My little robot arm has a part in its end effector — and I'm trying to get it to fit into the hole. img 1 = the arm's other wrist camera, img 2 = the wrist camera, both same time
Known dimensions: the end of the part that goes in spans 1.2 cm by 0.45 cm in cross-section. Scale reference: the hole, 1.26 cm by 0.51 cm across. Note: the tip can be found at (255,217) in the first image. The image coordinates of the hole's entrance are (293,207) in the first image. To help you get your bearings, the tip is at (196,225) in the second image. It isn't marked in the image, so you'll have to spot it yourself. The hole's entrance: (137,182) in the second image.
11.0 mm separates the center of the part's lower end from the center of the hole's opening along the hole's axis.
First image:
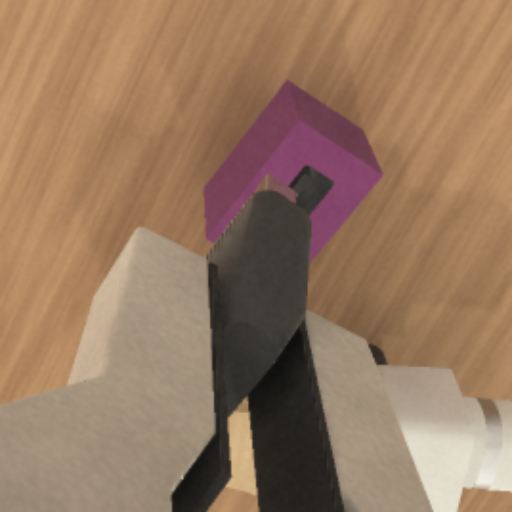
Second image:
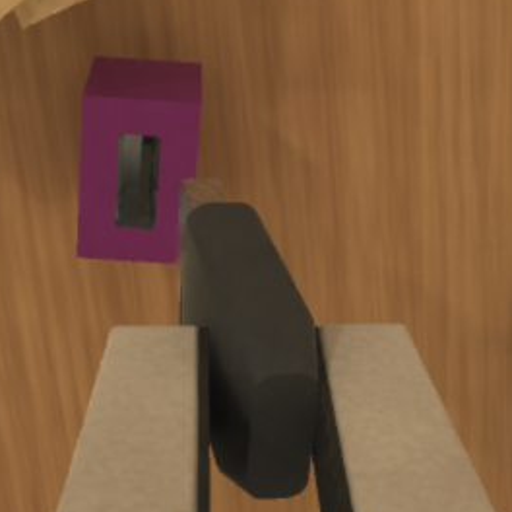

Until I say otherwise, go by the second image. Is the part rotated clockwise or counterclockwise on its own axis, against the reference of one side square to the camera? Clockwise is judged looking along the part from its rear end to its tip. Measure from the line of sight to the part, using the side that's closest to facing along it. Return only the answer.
Clockwise
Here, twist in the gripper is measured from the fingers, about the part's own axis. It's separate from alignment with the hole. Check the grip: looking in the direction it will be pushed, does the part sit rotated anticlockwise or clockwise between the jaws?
It sits rotated clockwise between the jaws.
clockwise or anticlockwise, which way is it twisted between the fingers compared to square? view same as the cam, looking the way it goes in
clockwise
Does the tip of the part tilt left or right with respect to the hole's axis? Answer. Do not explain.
Left
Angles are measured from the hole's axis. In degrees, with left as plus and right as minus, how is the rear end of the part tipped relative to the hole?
-11°
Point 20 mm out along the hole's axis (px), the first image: (311,284)
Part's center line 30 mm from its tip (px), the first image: (231,331)
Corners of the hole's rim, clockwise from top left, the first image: (306,163), (336,182), (281,249), (252,231)
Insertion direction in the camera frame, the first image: [0.01, -0.33, 0.94]
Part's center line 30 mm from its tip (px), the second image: (256,375)
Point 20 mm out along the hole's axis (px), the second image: (126,259)
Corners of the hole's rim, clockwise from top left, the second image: (119,133), (160,136), (155,229), (114,227)
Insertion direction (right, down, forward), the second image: [0.01, -0.33, 0.94]
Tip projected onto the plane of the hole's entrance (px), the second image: (197,186)
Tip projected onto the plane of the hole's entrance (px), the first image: (250,180)
